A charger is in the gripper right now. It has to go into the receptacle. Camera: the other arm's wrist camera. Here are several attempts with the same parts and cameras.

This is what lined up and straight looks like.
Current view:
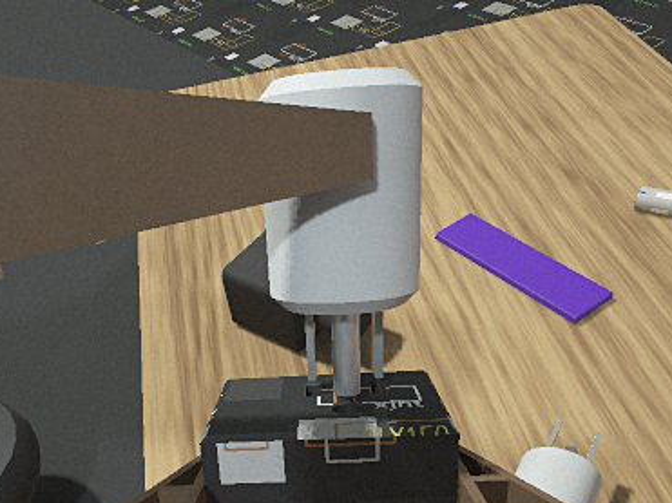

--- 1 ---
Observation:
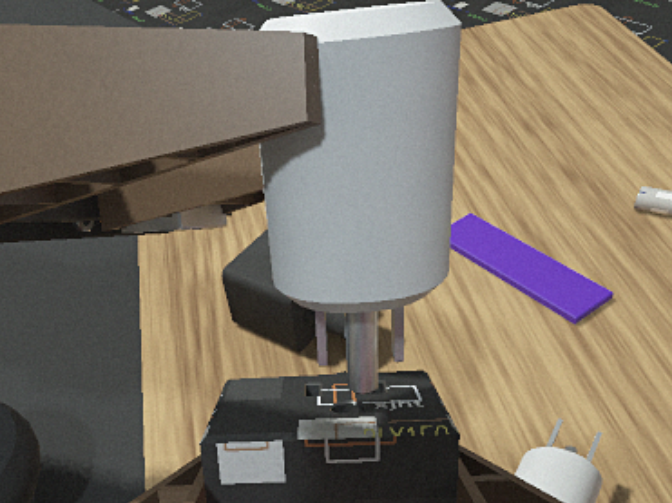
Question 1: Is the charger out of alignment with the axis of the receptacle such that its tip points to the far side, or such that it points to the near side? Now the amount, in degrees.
Far side, 11 deg
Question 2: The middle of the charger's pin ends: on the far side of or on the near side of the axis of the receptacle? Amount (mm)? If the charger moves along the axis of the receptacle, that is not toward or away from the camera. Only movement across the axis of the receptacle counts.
Near side, 12 mm
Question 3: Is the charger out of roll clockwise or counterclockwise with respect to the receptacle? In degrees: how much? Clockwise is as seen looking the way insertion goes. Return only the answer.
Clockwise, 1 deg
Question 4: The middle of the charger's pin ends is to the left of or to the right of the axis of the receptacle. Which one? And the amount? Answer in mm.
Right, 3 mm
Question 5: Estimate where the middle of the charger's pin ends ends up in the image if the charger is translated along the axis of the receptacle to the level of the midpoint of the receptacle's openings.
(362, 419)

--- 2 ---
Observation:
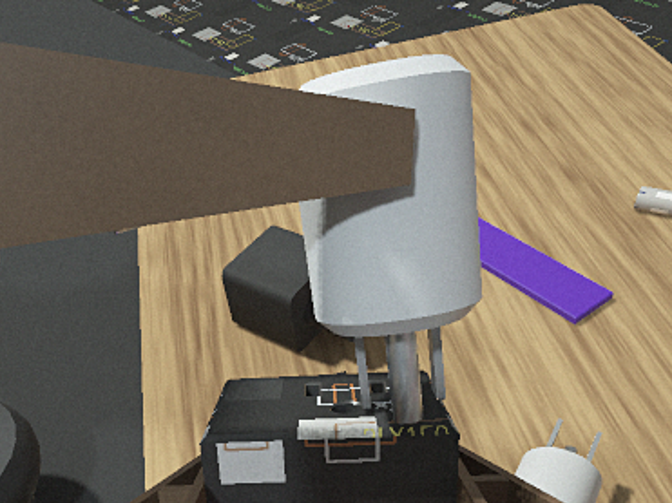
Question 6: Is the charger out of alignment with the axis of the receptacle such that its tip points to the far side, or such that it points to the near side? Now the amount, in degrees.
Near side, 1 deg
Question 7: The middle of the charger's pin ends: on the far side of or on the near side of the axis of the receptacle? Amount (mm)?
Near side, 11 mm
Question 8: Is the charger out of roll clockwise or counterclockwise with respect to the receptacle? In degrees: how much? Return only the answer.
Clockwise, 2 deg
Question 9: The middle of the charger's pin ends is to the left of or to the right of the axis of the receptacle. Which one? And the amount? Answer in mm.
Right, 10 mm
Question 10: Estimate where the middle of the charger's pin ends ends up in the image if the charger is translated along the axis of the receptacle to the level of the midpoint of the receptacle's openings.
(405, 417)

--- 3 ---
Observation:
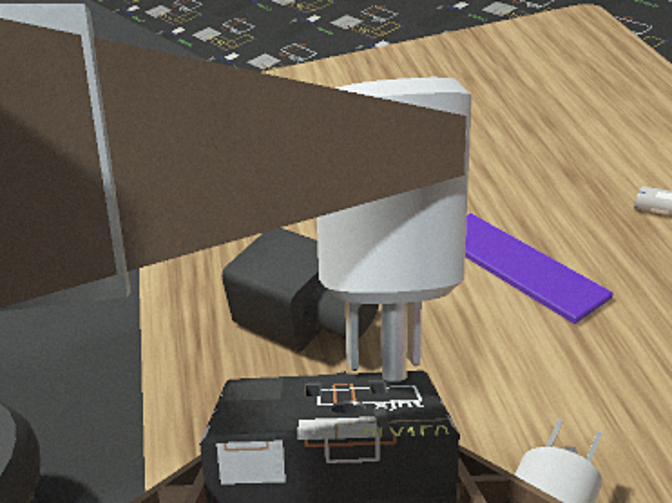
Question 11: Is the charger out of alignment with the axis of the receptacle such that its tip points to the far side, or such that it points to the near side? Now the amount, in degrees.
Near side, 1 deg
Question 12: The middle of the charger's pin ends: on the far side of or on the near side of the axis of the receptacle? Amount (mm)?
Far side, 10 mm
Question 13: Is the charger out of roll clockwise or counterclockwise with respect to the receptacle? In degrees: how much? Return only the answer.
Counterclockwise, 6 deg
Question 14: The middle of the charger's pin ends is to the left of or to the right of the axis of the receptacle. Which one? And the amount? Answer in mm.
Right, 8 mm
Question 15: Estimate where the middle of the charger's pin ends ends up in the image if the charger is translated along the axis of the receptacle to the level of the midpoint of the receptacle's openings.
(387, 378)

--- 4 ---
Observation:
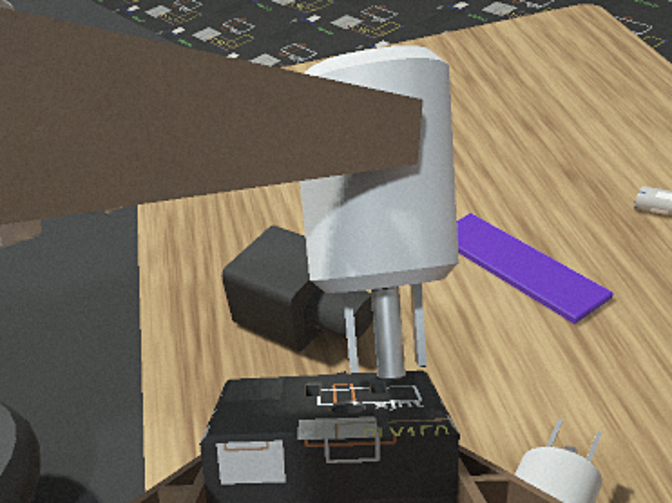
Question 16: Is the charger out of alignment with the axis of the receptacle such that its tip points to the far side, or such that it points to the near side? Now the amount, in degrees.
Near side, 8 deg
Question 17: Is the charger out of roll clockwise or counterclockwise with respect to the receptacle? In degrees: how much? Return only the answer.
Clockwise, 1 deg
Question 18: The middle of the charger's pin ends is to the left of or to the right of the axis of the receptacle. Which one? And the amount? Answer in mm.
Right, 8 mm
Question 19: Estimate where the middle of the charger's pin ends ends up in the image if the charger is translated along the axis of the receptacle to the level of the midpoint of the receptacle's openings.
(389, 394)

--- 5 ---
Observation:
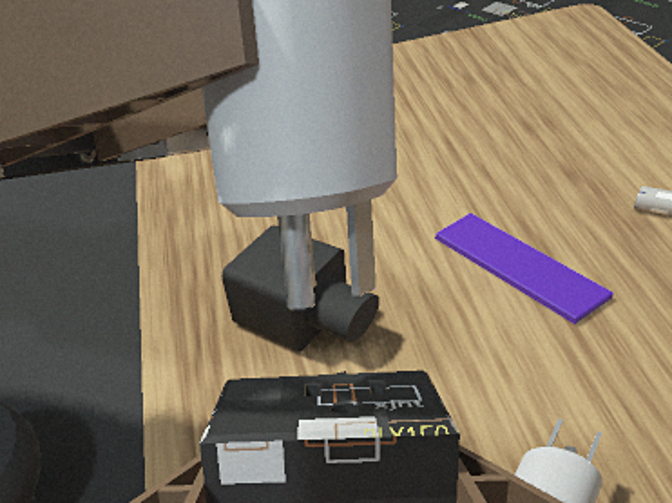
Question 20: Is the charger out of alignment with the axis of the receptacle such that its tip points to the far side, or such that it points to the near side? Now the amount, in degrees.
Far side, 3 deg
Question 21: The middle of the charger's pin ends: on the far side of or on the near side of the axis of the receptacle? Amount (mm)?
Near side, 1 mm
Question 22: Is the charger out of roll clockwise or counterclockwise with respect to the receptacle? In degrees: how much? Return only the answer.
Clockwise, 31 deg
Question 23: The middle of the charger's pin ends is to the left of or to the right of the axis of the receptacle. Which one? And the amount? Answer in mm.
Left, 4 mm
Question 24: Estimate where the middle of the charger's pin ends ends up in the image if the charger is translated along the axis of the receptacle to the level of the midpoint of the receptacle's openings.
(323, 398)

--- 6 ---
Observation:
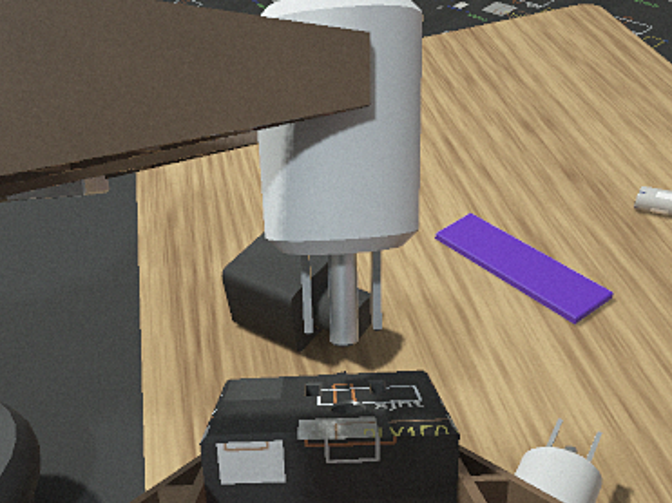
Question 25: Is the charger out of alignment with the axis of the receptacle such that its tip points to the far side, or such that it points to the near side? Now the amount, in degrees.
0 deg
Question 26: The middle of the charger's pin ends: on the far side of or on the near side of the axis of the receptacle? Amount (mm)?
0 mm
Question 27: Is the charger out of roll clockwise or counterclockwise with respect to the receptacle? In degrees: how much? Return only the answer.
0 deg
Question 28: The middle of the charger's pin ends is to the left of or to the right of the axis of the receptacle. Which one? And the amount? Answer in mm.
0 mm
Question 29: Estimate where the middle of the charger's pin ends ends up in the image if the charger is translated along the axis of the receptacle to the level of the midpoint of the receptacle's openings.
(345, 396)

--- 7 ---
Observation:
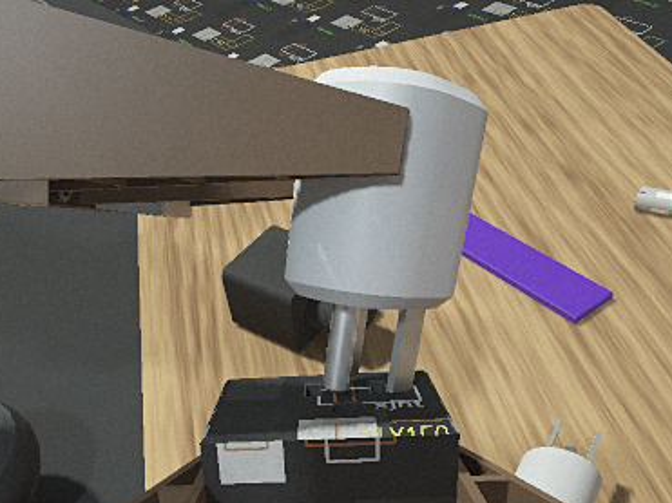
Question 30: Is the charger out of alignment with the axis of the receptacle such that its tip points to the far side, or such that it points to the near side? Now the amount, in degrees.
Near side, 5 deg
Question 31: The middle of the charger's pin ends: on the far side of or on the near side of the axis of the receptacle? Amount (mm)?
0 mm
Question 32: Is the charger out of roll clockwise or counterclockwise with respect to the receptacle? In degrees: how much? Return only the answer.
Clockwise, 41 deg
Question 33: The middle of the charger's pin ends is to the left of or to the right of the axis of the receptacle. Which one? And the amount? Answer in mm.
Right, 2 mm
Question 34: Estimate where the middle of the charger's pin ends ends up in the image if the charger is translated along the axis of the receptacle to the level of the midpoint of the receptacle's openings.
(355, 396)
